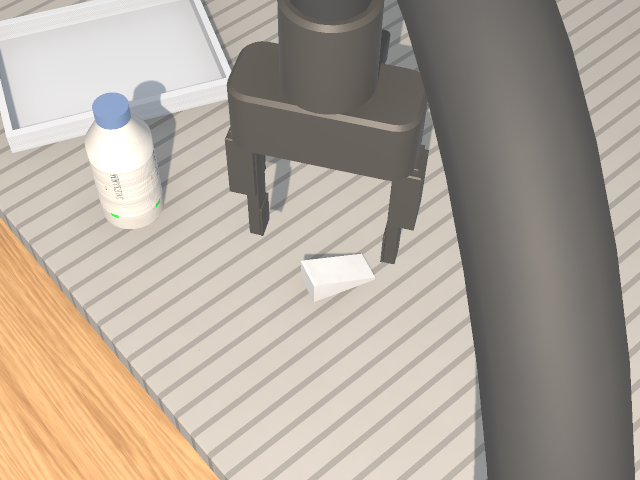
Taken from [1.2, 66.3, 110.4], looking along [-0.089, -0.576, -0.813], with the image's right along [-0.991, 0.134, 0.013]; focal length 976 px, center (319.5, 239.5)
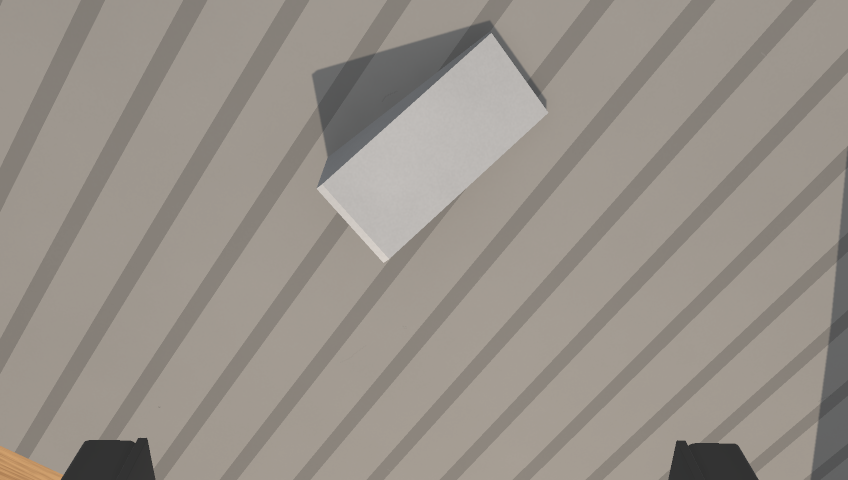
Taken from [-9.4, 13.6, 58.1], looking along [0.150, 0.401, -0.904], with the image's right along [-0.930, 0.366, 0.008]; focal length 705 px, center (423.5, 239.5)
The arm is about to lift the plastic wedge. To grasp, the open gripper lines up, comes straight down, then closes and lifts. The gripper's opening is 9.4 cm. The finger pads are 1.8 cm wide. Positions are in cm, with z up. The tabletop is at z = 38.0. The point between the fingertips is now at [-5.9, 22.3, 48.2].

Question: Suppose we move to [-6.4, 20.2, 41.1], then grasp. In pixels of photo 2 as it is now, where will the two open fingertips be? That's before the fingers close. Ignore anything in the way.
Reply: [223, 212] and [583, 215]

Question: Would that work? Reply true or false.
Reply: false

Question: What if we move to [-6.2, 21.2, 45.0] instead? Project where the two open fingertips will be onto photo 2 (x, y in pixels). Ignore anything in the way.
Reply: [190, 328] and [622, 331]
